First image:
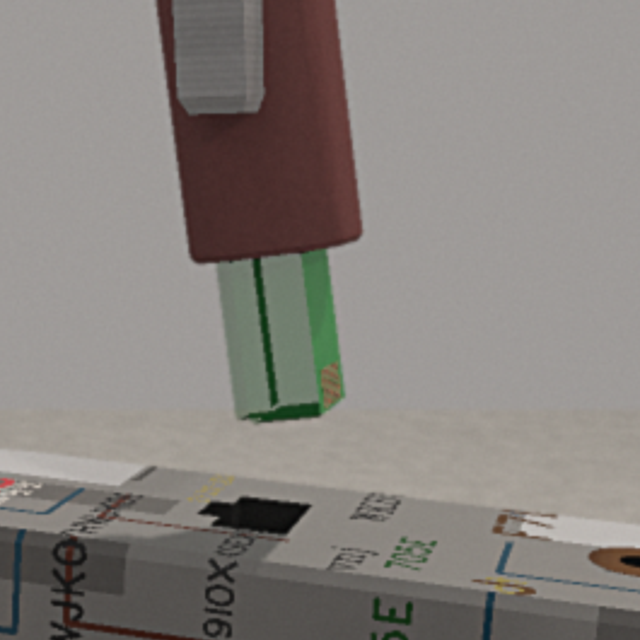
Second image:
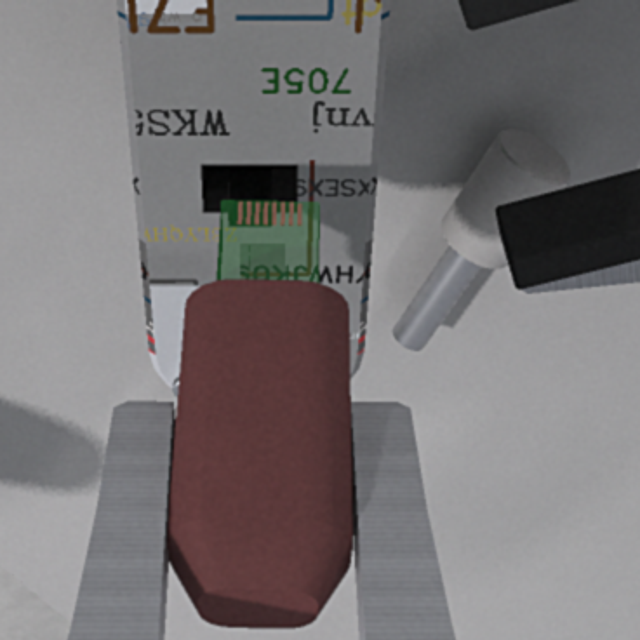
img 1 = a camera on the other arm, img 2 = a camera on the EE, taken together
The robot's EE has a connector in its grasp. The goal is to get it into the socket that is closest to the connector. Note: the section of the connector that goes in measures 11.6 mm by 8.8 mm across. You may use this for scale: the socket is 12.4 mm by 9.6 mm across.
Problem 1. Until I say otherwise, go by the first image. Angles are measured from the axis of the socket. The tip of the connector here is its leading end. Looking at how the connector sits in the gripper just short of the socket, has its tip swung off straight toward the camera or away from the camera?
Its tip has swung 4° toward the camera.

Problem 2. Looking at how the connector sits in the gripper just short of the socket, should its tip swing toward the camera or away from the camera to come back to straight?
Its tip should swing 4° away from the camera.

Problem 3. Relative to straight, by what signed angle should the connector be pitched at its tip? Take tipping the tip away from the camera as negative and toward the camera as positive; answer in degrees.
-4°

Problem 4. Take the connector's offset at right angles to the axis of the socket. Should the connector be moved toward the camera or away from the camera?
away from the camera

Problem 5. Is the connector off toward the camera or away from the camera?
toward the camera

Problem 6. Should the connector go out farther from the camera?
Yes

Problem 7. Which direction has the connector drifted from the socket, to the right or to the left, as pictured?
It has drifted to the right.

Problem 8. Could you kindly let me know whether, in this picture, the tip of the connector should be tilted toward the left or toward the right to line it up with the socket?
The tip should be tilted toward the left.
